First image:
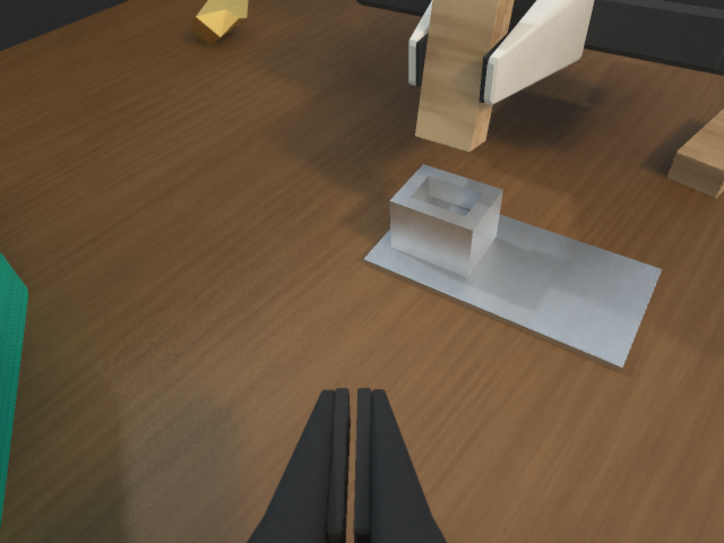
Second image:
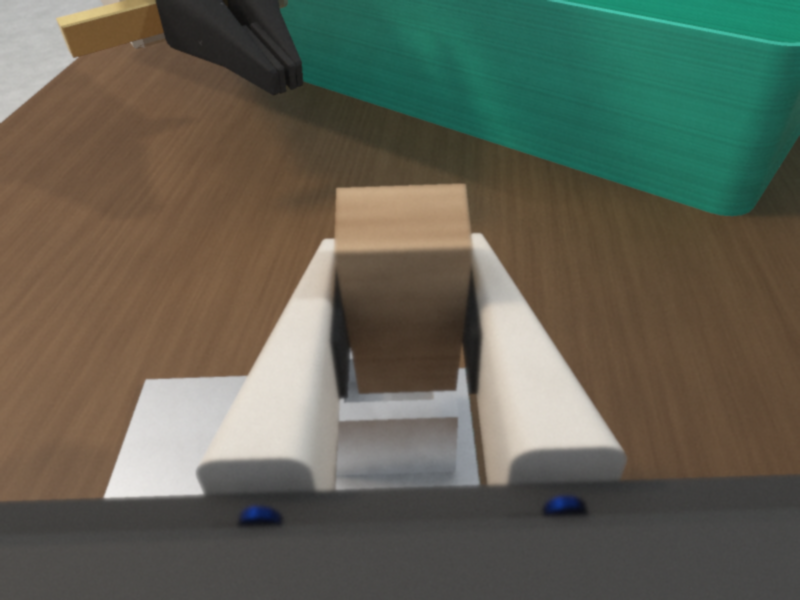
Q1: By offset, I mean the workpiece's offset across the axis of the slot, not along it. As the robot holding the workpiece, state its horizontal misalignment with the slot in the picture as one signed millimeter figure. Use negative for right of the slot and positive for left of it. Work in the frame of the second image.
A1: -4 mm
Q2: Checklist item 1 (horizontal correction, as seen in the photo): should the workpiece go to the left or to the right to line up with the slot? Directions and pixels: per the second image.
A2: Left
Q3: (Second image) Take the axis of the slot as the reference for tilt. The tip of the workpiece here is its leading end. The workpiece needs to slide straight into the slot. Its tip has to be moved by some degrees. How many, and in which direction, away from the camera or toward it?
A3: 14 degrees, toward the camera.
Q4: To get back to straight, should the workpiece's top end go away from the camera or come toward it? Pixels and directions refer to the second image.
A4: Away
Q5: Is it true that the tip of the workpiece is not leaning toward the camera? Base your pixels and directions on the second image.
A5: Yes
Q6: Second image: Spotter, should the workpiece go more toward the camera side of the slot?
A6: No
